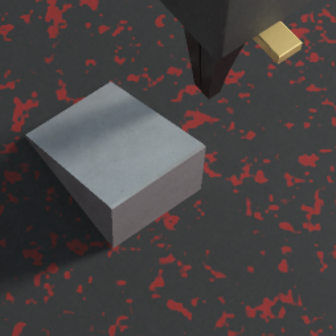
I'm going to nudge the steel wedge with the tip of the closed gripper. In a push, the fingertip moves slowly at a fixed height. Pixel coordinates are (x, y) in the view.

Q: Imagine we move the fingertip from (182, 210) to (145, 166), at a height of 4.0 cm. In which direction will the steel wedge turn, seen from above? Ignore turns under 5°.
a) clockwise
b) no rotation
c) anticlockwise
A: b
